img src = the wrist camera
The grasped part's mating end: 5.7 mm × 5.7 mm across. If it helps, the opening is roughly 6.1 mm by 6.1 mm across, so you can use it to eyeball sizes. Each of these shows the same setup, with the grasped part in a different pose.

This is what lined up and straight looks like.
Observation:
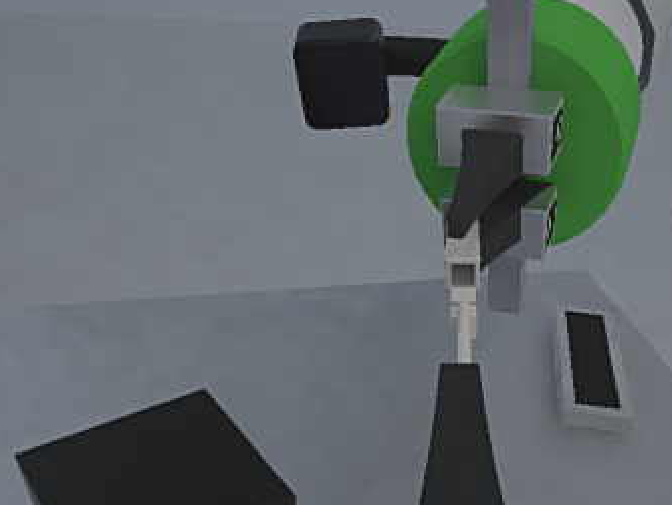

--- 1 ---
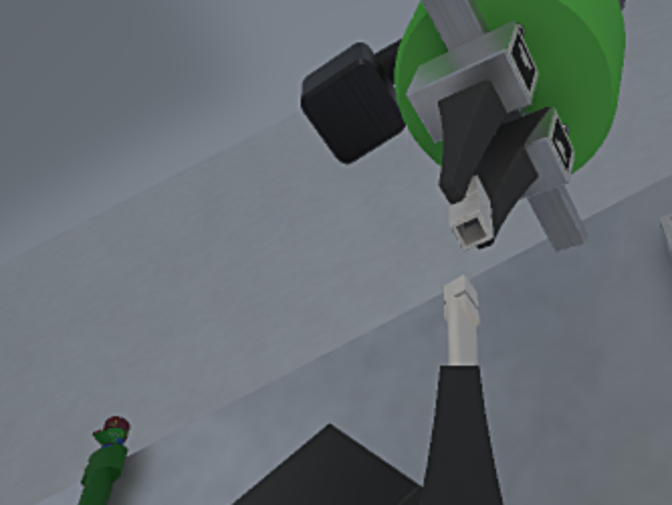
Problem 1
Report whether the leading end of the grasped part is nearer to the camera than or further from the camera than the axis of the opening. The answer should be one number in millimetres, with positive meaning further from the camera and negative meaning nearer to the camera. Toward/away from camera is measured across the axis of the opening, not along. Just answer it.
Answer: 2.5

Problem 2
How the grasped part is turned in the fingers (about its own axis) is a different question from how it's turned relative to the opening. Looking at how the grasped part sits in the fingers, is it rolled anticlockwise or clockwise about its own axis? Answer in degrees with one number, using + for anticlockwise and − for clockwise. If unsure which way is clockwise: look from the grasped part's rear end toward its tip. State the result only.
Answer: 32

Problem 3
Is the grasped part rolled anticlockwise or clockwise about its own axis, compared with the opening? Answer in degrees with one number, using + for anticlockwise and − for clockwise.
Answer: 5

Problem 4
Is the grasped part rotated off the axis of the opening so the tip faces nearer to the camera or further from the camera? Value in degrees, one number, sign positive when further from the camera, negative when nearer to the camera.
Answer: -2

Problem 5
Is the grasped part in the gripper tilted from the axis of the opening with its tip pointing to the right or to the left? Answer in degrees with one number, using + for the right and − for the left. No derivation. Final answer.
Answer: -1
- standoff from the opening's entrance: 24.4 mm

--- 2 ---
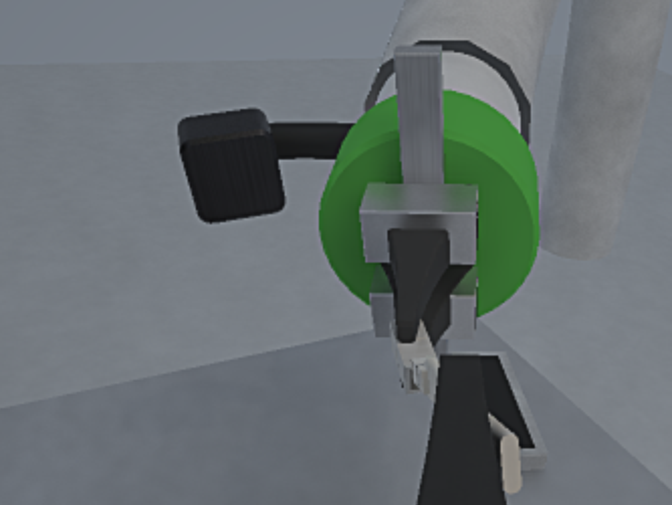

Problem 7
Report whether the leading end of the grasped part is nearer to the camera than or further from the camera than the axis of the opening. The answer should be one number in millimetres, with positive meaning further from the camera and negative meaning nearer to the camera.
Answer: -4.0

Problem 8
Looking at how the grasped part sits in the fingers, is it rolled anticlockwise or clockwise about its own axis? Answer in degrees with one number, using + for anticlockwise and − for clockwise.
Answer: 0

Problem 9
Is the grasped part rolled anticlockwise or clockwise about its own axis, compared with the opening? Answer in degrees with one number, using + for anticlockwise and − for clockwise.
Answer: 0

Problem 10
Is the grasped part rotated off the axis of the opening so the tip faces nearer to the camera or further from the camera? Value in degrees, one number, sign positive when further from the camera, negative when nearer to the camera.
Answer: 20

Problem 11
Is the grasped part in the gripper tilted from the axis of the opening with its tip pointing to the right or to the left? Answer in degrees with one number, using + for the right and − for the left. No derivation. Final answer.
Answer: -6
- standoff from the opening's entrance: 1.5 mm

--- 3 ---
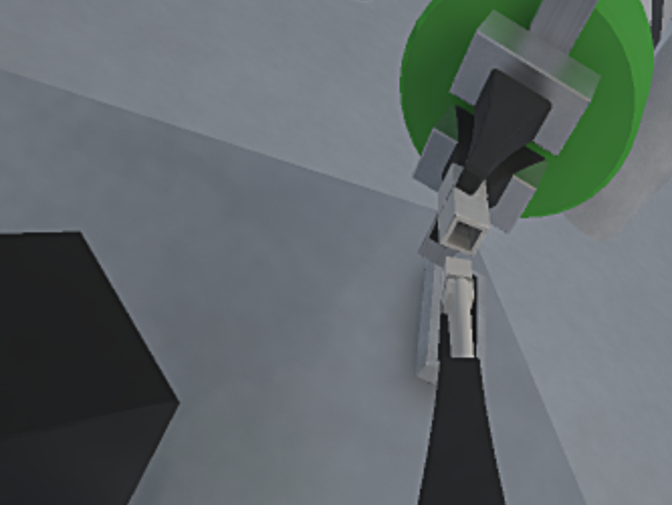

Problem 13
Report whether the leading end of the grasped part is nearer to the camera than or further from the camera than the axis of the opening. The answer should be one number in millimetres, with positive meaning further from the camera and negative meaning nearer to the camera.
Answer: 6.8

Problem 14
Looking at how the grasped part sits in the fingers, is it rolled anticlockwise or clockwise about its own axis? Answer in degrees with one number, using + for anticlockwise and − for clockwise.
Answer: -12

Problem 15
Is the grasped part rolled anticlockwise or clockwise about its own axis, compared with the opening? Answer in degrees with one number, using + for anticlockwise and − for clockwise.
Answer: 13

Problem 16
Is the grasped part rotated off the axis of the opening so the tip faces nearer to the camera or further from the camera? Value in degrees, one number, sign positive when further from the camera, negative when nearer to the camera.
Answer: 0

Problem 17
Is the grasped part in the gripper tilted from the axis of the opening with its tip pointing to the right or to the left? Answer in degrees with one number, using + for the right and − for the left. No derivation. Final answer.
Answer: -1
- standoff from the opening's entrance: 2.3 mm

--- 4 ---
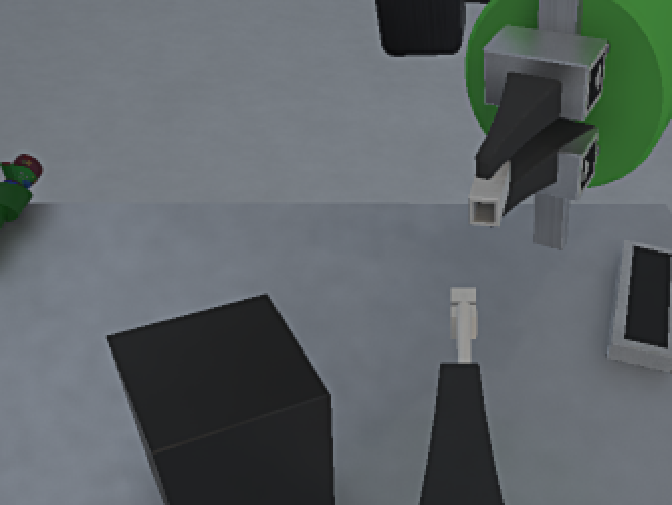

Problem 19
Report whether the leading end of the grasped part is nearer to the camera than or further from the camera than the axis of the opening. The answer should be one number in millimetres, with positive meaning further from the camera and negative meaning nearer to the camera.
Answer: -1.1

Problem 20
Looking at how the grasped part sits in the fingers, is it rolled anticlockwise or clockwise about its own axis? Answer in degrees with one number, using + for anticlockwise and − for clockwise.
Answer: 0

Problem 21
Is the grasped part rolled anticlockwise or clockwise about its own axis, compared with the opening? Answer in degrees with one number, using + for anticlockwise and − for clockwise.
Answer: 0

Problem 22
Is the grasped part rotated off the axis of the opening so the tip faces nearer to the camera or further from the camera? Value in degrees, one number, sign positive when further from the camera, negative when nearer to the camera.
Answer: 8

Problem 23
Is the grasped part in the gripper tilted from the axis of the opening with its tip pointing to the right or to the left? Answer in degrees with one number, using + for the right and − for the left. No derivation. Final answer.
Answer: -8
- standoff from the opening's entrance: 40.8 mm

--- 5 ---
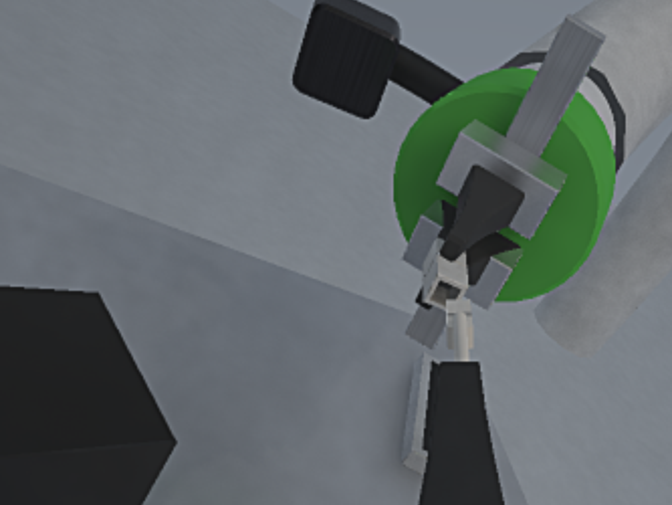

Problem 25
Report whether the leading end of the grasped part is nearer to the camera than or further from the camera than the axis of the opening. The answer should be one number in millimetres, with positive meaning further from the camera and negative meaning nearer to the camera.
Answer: -1.1

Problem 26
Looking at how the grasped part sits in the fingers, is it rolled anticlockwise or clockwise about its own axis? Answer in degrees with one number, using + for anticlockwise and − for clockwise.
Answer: 0

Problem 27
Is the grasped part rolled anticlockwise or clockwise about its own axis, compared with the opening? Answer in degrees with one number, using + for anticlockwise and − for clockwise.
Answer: 27

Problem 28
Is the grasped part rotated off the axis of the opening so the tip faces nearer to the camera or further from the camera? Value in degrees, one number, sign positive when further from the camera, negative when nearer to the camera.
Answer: 0

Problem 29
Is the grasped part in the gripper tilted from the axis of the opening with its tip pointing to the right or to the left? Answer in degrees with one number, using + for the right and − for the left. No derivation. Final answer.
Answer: 0
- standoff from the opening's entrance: 10.5 mm

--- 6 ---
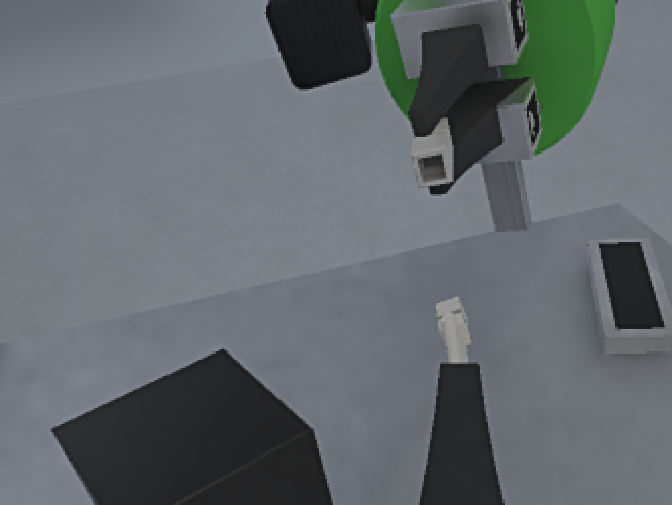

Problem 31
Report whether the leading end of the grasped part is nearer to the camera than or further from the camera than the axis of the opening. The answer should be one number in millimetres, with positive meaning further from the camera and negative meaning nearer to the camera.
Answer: 24.8

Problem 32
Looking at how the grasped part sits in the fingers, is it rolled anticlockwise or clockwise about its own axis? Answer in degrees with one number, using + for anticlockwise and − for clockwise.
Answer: 19

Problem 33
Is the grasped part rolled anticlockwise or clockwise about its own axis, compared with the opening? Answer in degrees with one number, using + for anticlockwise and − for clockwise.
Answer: 9

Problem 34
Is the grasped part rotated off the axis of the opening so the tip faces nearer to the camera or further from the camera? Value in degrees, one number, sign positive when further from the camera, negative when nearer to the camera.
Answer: 3

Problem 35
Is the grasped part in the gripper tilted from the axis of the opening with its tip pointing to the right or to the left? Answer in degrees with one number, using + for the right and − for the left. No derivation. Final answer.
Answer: -4
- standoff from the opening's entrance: 24.1 mm

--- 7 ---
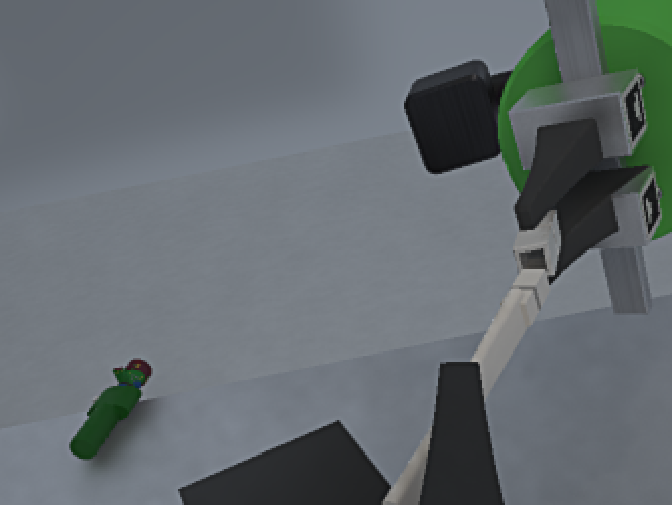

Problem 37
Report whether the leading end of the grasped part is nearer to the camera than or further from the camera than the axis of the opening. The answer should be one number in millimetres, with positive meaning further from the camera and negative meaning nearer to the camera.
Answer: -2.8

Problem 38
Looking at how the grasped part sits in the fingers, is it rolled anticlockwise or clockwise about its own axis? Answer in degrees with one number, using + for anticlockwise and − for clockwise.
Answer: 15

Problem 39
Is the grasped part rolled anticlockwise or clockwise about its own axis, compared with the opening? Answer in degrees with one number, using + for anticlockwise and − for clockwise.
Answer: -1

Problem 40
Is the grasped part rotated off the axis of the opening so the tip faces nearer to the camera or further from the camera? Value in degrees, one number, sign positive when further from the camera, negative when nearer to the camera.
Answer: -14

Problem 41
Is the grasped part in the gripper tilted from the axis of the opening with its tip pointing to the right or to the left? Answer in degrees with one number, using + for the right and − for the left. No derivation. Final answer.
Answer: 10
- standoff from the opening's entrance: 14.7 mm
